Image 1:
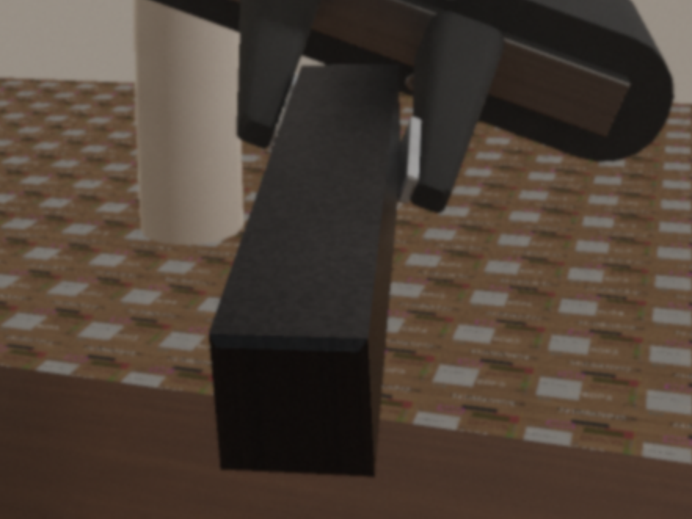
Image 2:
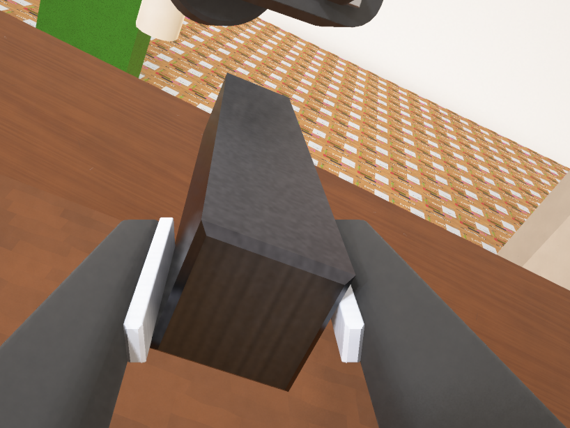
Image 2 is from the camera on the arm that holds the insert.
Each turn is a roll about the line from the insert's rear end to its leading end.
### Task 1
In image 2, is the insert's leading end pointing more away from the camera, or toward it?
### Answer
away
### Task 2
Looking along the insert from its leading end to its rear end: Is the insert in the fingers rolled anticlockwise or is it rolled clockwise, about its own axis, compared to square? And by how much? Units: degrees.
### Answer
22 degrees anticlockwise
